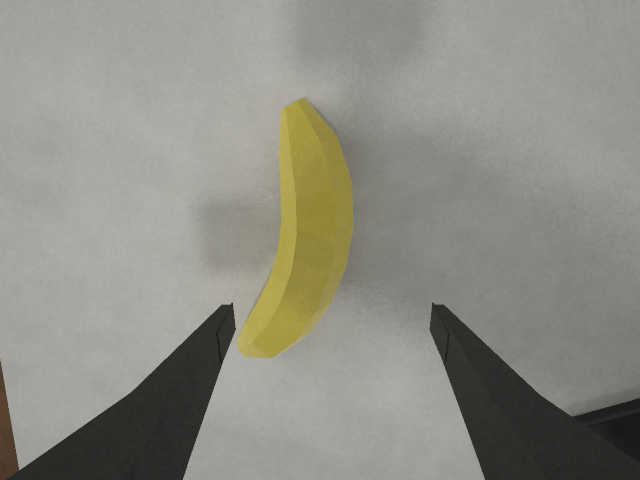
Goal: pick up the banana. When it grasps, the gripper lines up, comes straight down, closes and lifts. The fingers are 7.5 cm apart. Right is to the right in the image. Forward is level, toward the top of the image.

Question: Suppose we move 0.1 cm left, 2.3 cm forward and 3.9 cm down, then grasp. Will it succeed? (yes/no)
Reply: yes

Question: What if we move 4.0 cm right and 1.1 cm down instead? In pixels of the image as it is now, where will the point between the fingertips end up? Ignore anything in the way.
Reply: [430, 303]

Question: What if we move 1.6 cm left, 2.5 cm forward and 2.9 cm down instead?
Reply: [295, 230]
